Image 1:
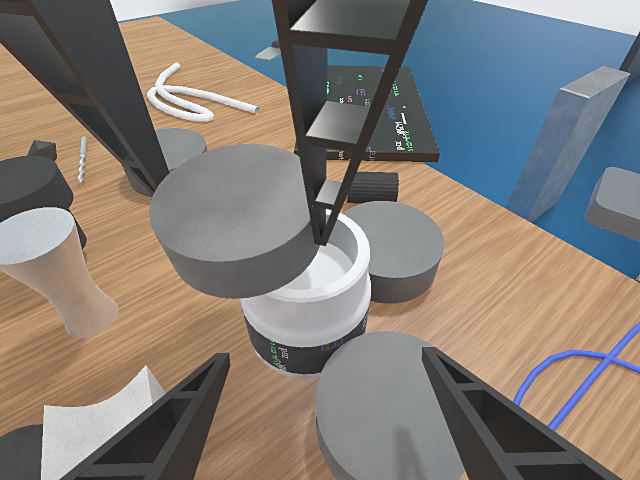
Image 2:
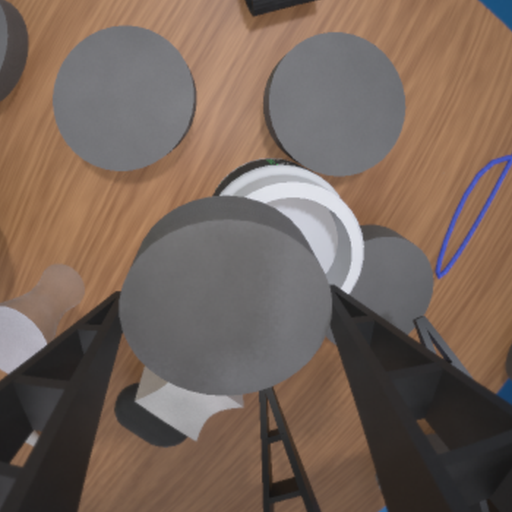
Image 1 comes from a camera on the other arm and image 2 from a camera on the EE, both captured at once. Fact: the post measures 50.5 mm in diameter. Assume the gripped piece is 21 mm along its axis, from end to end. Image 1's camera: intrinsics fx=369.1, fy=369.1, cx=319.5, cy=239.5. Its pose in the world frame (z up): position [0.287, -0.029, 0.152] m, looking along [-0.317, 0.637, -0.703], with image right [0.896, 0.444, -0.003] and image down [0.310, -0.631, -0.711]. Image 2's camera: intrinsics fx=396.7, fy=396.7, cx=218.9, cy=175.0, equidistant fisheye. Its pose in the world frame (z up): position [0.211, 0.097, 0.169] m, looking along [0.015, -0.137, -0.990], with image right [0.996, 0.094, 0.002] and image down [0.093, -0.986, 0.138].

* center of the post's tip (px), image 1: (303, 246)
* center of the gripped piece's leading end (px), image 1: (247, 234)
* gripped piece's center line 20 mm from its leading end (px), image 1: (236, 195)
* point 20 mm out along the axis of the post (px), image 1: (301, 205)
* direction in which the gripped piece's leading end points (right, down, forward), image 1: [0.03, 0.65, 0.76]
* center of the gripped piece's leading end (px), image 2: (224, 283)
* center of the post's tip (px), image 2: (289, 261)
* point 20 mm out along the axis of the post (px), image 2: (302, 286)
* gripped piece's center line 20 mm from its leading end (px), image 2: (226, 319)
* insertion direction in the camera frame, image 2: [0.00, -0.14, 0.99]
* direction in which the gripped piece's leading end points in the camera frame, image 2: [0.00, -0.23, 0.97]
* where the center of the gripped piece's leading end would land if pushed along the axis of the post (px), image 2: (224, 278)
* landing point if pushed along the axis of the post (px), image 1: (248, 242)
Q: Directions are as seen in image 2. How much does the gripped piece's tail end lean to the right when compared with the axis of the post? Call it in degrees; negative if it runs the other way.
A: -1
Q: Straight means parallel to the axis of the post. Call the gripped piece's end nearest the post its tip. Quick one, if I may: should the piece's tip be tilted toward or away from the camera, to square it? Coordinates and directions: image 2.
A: Away
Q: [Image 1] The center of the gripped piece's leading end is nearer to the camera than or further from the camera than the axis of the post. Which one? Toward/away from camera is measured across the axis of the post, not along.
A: further
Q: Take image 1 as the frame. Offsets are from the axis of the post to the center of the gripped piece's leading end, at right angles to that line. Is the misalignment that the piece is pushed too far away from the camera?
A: Yes
